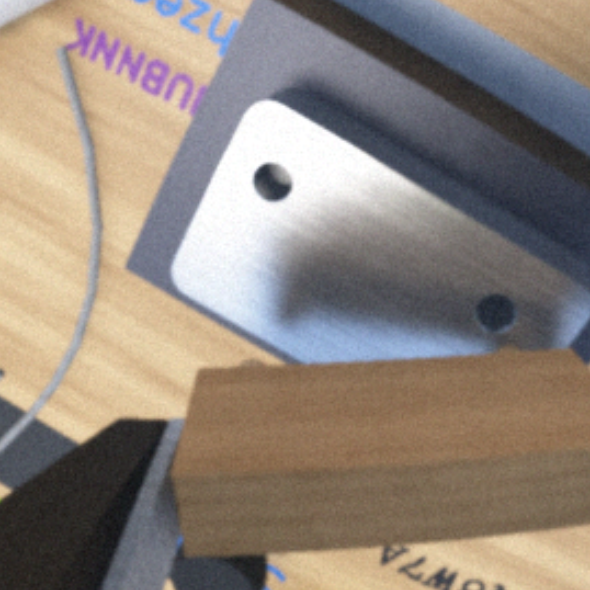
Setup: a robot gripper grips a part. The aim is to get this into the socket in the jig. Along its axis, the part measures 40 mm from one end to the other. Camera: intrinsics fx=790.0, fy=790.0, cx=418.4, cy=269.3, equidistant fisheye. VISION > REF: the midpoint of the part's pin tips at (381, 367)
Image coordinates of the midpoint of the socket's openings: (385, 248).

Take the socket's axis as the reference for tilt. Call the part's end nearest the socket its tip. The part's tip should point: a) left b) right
b
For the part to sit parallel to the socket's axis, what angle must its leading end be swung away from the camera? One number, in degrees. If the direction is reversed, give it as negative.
-10
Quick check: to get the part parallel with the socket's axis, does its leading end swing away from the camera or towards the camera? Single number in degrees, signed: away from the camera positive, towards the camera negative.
-10
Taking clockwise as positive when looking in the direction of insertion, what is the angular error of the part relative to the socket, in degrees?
-30°
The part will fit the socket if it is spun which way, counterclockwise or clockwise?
clockwise
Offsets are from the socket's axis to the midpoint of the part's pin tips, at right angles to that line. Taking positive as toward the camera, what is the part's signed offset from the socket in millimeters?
-17.5 mm
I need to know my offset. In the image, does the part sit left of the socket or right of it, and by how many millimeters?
Right of it, 4.9 mm
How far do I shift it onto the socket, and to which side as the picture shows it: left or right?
4.9 mm to the left
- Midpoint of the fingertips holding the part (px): (409, 452)
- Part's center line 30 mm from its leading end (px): (408, 462)
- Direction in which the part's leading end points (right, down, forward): [-0.15, -0.28, 0.95]
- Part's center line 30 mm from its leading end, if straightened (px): (351, 482)
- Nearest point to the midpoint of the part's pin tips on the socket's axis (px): (380, 261)
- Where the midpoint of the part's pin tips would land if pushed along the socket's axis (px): (386, 351)
